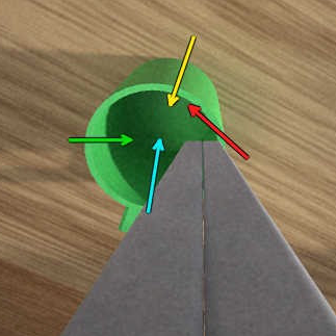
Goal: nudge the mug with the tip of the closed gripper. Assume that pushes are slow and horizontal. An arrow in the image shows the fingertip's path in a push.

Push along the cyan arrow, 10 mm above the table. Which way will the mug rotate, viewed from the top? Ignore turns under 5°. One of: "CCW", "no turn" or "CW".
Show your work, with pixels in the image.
The push goes from (148, 211) to (159, 140).
In the image, it goes mostly up.
The center of mass is at (161, 131). Projected to the push's height, it's at (165, 119).
The push's line passes through the center of mass.
Pushing up, through the center of mass, slides it with almost no turn.
Answer: no turn
